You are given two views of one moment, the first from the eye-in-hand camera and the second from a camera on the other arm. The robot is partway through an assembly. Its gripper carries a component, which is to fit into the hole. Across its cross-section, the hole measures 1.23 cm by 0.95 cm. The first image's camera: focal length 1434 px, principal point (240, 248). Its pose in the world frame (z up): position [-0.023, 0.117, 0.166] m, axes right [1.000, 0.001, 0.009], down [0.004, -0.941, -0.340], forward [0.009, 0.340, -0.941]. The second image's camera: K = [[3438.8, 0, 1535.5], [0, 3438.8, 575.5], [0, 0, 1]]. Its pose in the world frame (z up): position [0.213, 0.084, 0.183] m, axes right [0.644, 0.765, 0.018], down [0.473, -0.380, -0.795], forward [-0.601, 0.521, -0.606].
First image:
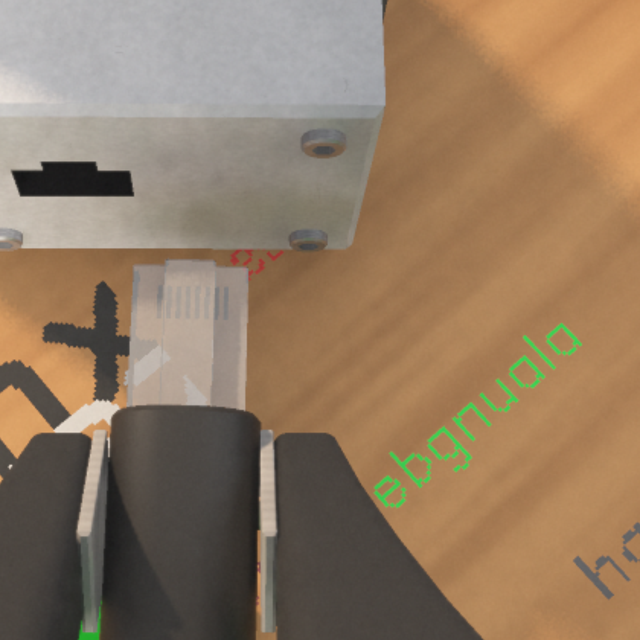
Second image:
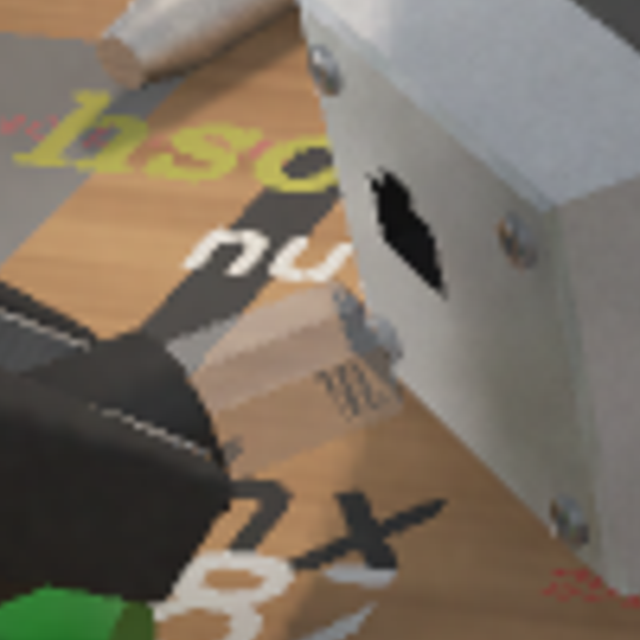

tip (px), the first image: (192, 273)
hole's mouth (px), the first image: (73, 183)
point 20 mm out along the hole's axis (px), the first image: (65, 368)
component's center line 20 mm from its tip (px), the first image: (184, 467)
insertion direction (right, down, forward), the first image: [0.00, -0.94, 0.34]
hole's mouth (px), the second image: (407, 236)
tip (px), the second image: (367, 345)
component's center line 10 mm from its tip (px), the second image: (250, 392)
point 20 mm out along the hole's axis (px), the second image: (180, 315)
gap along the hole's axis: 9.6 mm
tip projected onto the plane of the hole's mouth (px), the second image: (476, 306)
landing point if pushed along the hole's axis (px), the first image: (193, 187)
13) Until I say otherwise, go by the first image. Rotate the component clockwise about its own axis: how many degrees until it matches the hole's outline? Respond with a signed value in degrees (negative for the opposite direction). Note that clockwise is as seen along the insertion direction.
+1
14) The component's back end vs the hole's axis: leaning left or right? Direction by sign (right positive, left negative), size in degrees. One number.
-1
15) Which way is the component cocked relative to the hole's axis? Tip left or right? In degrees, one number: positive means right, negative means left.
+1
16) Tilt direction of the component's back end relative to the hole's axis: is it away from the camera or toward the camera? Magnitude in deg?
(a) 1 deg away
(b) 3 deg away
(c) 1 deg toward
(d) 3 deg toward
b
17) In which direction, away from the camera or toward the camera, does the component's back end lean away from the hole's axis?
away
